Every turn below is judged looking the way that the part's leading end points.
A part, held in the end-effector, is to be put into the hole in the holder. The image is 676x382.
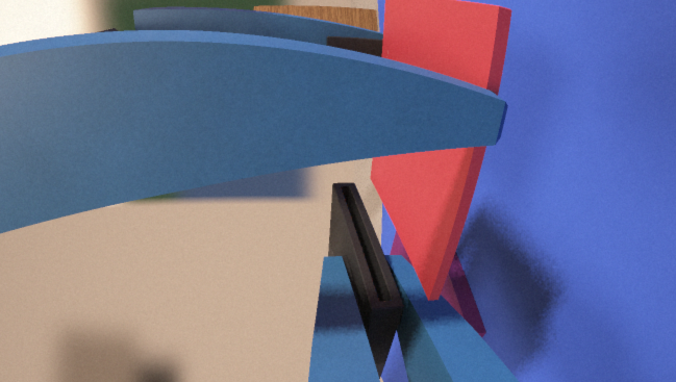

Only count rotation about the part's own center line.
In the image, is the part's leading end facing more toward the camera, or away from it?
Away
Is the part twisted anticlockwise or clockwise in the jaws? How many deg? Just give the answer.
9° anticlockwise
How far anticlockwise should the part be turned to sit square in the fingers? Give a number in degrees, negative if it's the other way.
-9
